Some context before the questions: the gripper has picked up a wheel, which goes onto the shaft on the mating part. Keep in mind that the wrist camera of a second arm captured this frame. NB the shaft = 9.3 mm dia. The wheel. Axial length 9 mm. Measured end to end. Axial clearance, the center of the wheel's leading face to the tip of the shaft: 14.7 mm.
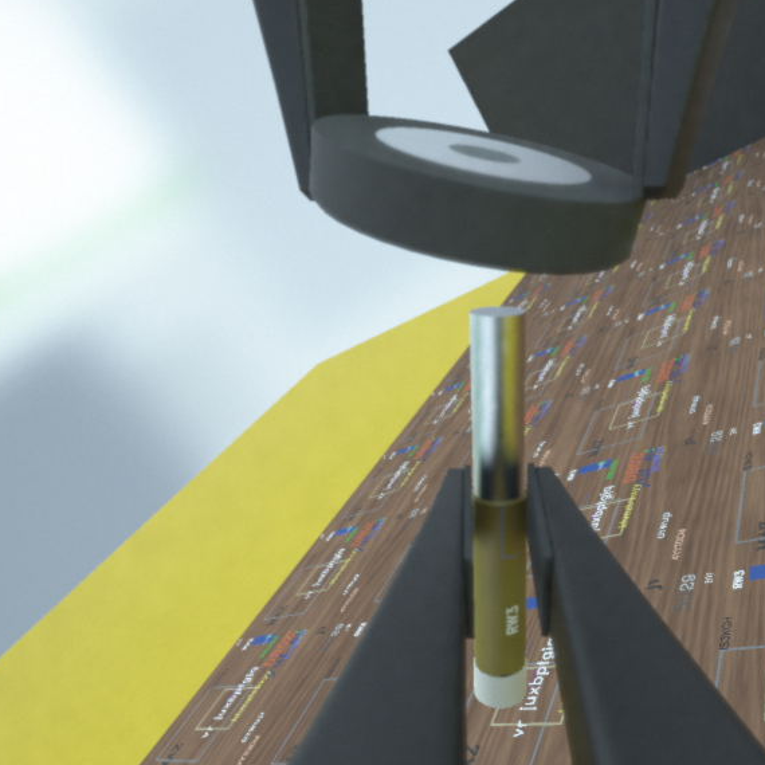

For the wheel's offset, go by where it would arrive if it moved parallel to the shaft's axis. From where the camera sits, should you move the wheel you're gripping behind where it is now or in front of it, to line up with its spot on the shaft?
Behind
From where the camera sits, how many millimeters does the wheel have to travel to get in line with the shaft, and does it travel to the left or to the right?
3.5 mm, to the right
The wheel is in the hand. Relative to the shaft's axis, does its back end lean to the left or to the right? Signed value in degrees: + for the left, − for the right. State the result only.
-11
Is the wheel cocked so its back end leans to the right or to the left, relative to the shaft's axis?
right
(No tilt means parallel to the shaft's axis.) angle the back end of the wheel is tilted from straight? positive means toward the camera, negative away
+10°
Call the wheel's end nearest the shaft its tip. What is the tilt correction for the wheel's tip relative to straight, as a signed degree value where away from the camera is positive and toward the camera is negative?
-10°
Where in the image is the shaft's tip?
(497, 311)
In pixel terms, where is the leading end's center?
(473, 220)
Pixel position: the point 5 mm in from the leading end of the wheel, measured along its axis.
(479, 184)
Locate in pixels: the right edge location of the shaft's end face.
(525, 310)
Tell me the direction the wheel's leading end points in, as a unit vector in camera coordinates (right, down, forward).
[-0.18, 0.82, 0.54]
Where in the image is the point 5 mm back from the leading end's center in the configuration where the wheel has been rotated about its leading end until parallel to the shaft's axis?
(472, 182)
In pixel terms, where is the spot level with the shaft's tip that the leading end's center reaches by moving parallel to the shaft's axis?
(475, 320)
